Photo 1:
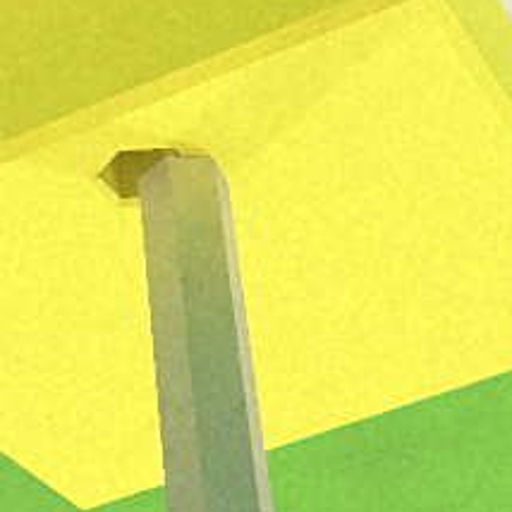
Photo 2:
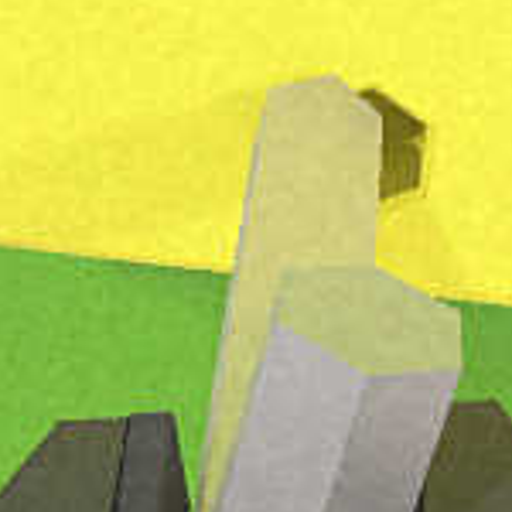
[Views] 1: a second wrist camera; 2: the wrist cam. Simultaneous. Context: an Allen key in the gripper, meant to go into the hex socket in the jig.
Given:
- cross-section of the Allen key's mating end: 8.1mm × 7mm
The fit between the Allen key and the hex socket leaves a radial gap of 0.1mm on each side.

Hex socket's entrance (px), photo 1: (145, 178)
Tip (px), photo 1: (182, 176)
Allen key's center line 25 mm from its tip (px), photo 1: (213, 447)
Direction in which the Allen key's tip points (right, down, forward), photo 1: [-0.07, -0.69, 0.72]
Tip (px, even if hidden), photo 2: (317, 127)
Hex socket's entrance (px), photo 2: (364, 154)
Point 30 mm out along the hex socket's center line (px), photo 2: (344, 433)
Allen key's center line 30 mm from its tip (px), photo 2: (287, 402)
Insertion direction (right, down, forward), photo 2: [0.09, -0.44, 0.89]
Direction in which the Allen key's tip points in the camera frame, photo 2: [0.09, -0.44, 0.89]
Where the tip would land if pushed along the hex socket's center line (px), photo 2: (318, 126)
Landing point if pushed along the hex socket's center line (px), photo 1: (182, 175)
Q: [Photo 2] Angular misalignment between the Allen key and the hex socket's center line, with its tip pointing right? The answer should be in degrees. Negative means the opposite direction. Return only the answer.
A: 0
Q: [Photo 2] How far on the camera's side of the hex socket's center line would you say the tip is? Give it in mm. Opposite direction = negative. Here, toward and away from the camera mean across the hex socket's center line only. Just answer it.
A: 2
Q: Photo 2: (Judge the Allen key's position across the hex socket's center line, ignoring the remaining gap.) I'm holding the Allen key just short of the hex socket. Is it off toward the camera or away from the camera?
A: It's off toward the camera.
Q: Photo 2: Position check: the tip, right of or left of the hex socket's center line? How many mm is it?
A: Left, 3 mm
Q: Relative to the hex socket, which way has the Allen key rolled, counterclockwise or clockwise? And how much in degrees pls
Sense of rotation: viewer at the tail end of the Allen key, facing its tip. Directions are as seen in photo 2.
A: Clockwise, 9°
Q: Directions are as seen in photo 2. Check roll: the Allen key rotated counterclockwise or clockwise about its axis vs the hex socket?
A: Clockwise
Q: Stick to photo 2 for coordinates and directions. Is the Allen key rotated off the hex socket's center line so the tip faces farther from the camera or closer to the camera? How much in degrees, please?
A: 0°
